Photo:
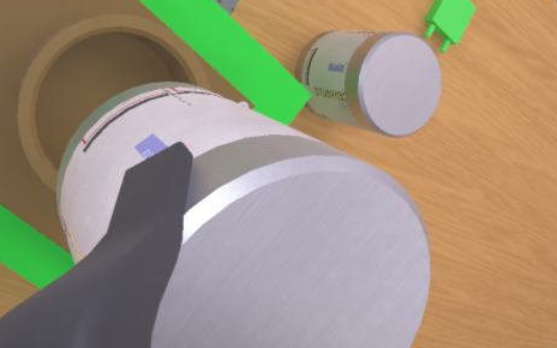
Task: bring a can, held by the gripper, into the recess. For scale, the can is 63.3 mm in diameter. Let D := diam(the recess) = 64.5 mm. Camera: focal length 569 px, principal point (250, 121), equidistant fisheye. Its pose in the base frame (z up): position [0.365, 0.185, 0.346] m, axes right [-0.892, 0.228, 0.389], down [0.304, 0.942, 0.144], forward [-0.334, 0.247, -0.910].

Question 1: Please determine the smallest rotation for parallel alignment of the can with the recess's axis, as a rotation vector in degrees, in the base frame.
[4, 1, 0]
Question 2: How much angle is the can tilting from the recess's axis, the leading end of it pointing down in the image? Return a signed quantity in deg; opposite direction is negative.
-4
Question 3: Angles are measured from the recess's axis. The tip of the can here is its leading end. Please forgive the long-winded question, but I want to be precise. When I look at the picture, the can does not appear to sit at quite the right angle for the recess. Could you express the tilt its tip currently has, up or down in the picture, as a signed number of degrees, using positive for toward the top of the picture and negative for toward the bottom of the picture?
+4°
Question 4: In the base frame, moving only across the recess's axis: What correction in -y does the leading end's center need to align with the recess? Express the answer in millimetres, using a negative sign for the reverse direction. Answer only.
14
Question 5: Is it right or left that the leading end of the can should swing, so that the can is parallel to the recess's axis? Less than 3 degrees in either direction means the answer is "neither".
neither
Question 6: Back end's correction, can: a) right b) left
b
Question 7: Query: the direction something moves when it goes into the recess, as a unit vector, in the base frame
[0.00, 0.00, -1.00]
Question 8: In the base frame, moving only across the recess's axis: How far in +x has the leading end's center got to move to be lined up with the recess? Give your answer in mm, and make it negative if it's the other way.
-1
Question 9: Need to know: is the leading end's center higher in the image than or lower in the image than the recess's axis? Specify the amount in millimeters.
14 mm lower
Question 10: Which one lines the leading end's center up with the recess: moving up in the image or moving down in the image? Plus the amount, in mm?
14 mm up
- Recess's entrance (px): (117, 115)
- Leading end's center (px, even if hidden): (162, 187)
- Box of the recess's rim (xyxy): [35, 31, 196, 195]
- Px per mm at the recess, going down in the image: 2.6
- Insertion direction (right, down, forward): [-0.39, -0.14, 0.91]
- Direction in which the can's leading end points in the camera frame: [-0.42, -0.21, 0.88]
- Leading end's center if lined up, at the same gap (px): (151, 142)
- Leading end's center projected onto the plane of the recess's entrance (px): (125, 149)
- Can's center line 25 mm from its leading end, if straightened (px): (186, 211)
